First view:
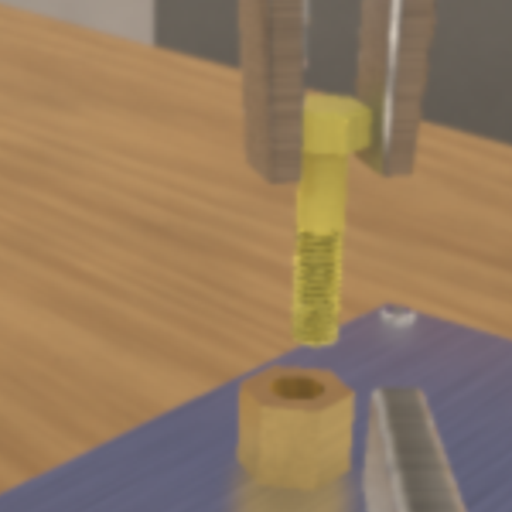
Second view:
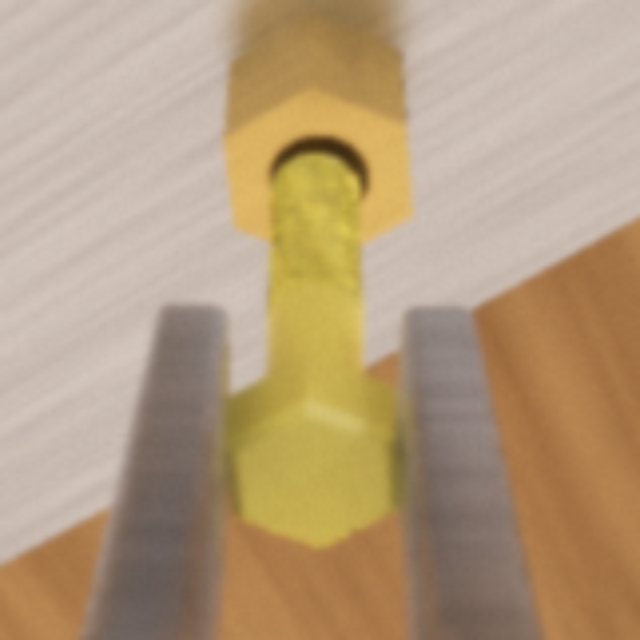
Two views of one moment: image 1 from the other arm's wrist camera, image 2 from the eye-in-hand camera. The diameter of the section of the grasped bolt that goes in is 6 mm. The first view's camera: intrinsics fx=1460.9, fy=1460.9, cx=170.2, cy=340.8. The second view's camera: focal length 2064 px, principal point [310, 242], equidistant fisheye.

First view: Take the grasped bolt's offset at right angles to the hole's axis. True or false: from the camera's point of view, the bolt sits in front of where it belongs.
True

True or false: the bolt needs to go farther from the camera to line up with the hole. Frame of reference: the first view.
True

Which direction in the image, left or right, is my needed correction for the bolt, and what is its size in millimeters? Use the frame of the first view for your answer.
Left, 1.9 mm

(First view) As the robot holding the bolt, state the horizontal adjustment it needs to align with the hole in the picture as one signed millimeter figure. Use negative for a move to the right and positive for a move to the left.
+1.9 mm

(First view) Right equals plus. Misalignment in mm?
1.9 mm
